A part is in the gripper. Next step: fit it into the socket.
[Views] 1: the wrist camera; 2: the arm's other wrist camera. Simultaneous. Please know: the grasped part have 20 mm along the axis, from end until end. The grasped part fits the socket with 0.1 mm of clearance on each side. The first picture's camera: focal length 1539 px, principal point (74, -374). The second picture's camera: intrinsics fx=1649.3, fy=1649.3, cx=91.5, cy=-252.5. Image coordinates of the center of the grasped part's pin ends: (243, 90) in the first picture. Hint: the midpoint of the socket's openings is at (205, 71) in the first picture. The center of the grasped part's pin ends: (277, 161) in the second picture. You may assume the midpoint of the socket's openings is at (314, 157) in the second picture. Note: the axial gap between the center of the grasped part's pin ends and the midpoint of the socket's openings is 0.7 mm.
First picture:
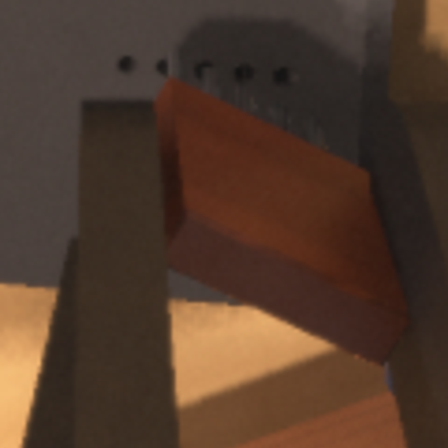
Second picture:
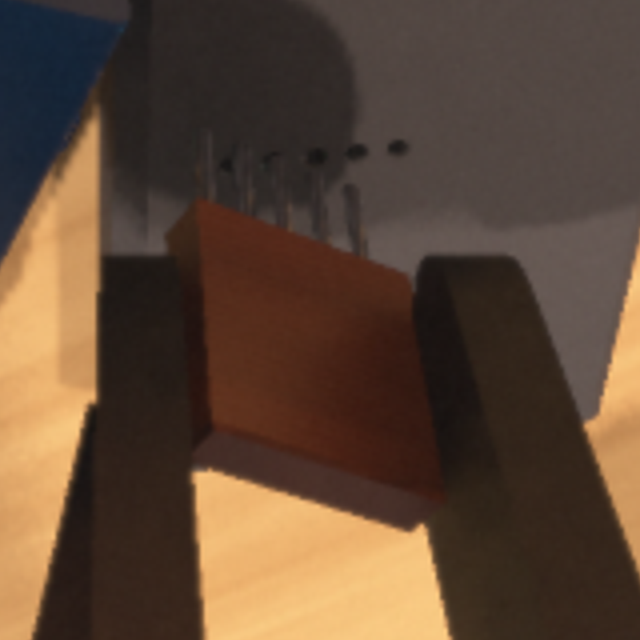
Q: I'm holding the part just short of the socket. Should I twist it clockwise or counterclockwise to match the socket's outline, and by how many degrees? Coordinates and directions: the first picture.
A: Counterclockwise, 28 degrees.
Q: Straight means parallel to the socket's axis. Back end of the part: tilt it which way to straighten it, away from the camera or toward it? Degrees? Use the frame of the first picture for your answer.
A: Away from the camera, 4°
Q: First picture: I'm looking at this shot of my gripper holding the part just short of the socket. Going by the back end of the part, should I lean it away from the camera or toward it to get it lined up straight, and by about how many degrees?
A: Away from the camera, 4°
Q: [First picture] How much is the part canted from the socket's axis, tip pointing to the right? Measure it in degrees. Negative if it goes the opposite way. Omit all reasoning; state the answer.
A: -8
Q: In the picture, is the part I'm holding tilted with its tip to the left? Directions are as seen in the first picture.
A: Yes
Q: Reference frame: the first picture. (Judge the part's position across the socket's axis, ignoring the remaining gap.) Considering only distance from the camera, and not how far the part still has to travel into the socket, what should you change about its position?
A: Move it closer to the camera
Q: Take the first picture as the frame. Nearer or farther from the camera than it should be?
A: farther
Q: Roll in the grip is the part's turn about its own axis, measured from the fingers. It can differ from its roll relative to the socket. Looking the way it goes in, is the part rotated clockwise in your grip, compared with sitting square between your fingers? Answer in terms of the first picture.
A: Yes
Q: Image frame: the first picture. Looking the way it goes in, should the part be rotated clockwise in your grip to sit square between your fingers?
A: No
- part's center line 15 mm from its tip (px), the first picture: (272, 231)
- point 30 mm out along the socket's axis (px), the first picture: (168, 427)
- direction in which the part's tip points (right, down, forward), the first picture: [0.00, -0.22, 0.98]
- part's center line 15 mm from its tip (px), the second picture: (304, 388)
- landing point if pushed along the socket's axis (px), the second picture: (274, 153)
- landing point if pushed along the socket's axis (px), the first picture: (243, 84)
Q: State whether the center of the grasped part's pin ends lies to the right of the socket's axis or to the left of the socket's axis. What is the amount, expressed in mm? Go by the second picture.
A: 2.2 mm left
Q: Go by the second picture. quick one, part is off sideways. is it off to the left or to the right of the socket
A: to the left
